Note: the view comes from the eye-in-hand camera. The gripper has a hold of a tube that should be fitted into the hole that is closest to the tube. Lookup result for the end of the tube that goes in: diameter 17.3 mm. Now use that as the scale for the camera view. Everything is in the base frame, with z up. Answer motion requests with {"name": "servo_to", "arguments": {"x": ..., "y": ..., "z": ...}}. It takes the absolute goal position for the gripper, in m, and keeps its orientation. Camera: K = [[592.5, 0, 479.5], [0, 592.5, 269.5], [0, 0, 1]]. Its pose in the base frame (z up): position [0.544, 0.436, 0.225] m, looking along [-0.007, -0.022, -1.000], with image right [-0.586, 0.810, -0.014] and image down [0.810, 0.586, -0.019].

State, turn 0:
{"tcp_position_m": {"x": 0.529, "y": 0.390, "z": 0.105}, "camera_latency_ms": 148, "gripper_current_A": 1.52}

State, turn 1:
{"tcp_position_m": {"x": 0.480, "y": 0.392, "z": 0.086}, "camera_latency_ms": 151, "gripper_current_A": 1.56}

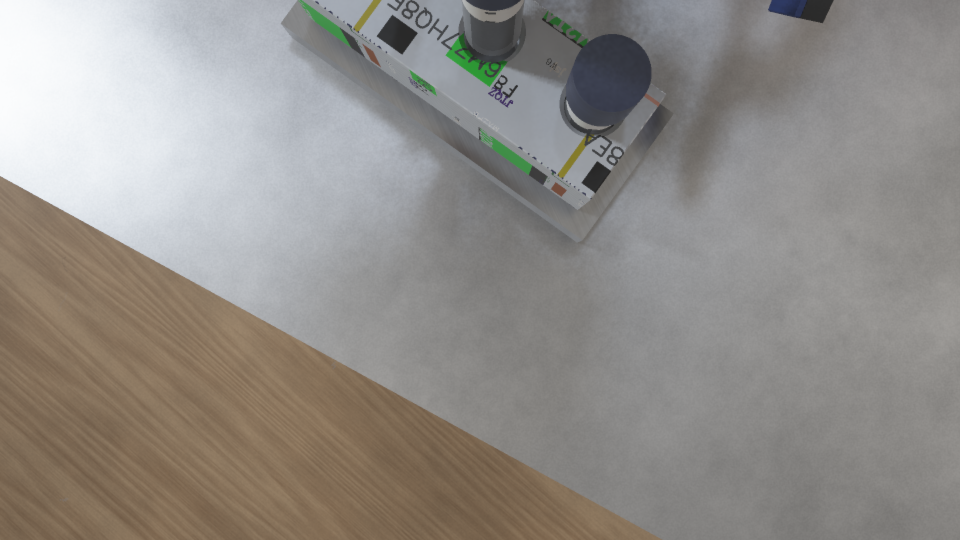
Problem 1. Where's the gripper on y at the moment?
0.392
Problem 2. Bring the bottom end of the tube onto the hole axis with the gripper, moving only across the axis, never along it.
{"name": "servo_to", "arguments": {"x": 0.480, "y": 0.392, "z": 0.086}}
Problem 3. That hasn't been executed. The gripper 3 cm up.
{"name": "servo_to", "arguments": {"x": 0.480, "y": 0.392, "z": 0.116}}
